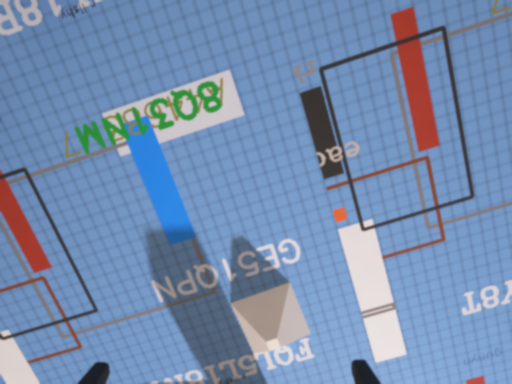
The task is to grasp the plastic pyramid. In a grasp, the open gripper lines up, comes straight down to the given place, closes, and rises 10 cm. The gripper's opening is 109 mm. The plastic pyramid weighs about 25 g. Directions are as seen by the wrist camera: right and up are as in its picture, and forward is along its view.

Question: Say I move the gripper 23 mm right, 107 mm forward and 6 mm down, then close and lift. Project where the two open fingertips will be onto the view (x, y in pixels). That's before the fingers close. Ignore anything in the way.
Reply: (198, 306) and (344, 305)

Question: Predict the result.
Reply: It slips out of the fingers as they lift.
